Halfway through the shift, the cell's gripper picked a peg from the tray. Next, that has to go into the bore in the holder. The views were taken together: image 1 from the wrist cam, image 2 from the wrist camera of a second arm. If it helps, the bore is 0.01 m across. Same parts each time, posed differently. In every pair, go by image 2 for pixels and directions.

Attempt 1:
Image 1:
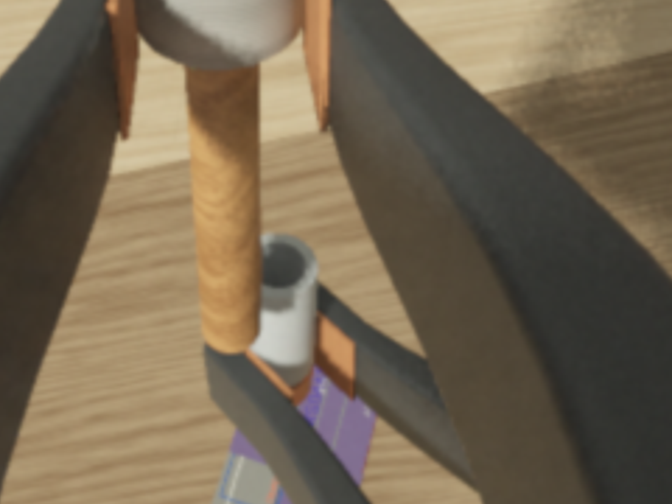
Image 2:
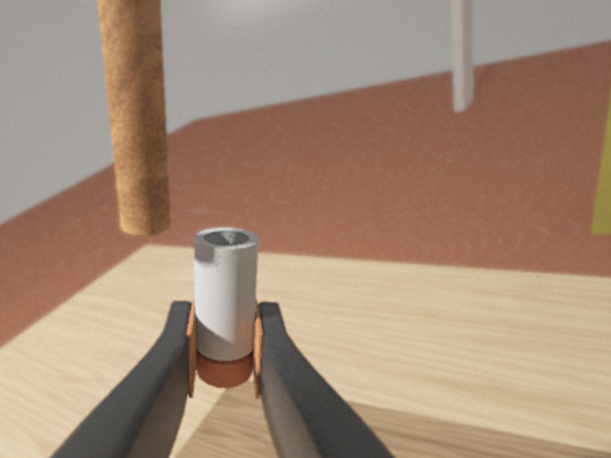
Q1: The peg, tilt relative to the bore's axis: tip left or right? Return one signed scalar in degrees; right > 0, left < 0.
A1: 0
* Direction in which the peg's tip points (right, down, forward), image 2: [-0.02, 0.87, 0.49]
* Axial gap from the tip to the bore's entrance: 4 mm

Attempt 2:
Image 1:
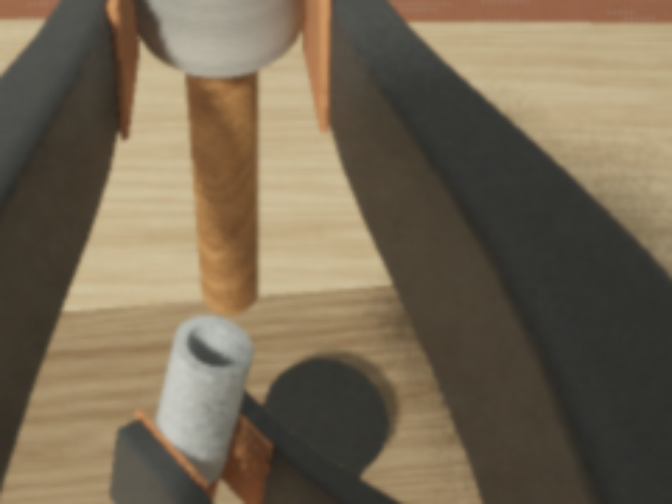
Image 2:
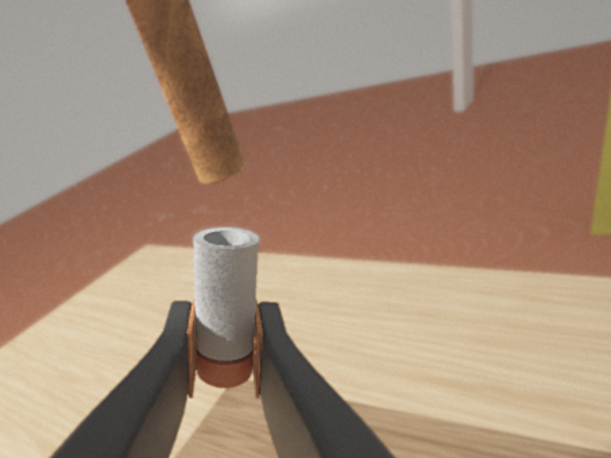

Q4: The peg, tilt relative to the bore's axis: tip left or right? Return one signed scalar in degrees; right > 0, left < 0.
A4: +21
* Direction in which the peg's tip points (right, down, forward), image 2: [0.35, 0.75, 0.56]
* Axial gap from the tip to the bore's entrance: 14 mm

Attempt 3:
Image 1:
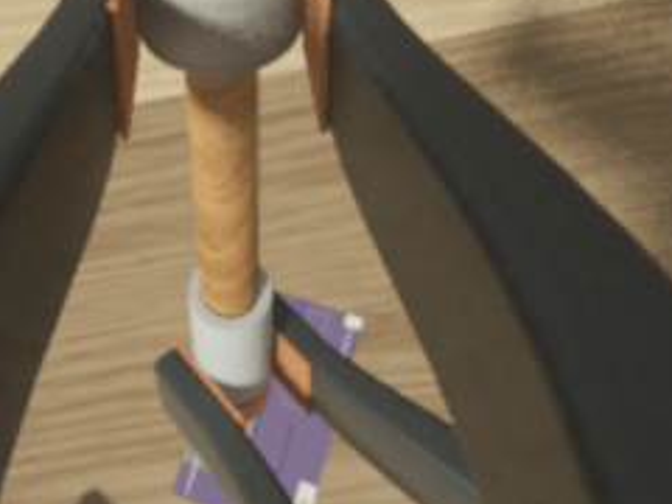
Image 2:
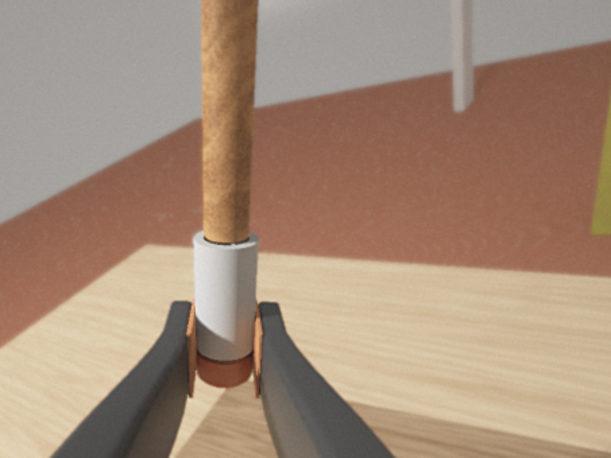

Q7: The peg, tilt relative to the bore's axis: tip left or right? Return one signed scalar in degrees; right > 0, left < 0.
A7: 0
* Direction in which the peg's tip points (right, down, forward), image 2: [-0.02, 0.87, 0.49]
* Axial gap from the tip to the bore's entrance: 0 mm
